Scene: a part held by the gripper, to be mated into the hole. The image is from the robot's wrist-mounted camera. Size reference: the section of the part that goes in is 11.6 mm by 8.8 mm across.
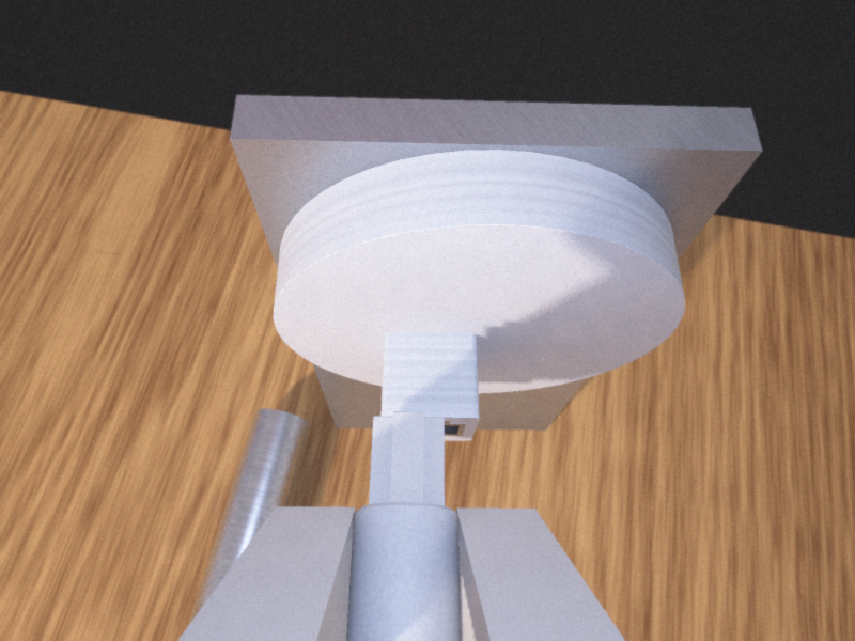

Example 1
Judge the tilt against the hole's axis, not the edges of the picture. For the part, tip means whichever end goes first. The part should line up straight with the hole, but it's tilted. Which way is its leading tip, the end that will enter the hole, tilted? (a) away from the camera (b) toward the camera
a
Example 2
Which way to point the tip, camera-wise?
Toward the camera.
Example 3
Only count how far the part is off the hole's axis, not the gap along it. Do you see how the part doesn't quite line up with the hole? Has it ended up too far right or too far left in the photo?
It's ended up too far left.
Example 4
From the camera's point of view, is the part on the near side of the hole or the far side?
The near side.
